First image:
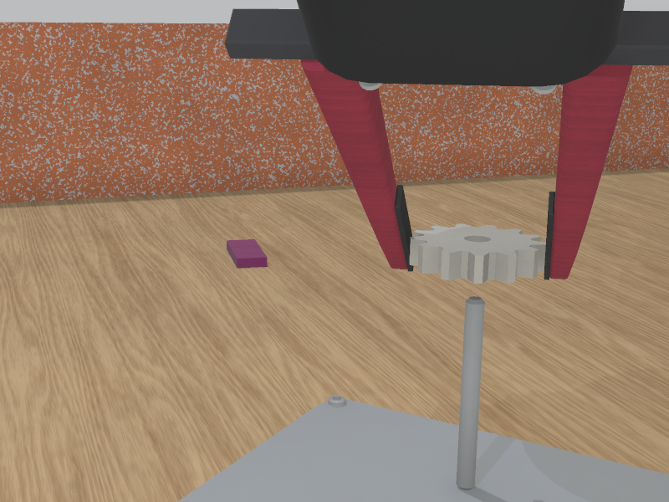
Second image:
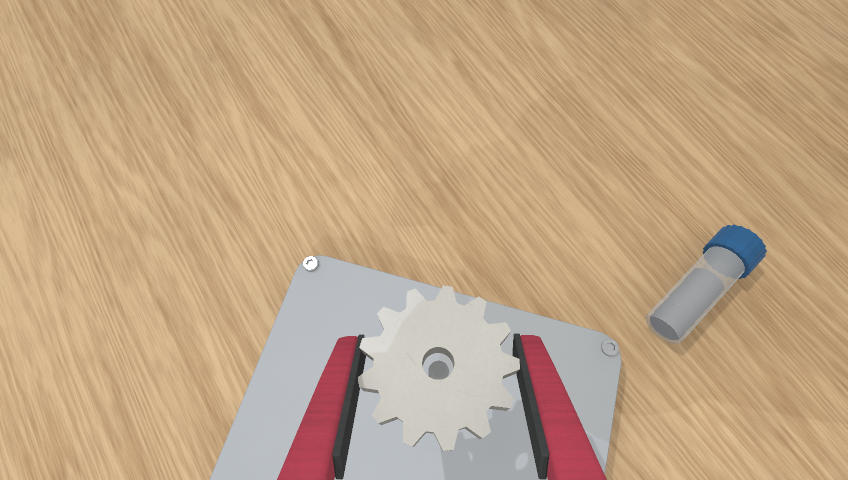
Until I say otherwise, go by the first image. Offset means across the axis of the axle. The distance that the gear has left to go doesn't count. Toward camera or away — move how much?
1.0 mm away from the camera.
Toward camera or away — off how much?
1.0 mm toward the camera.
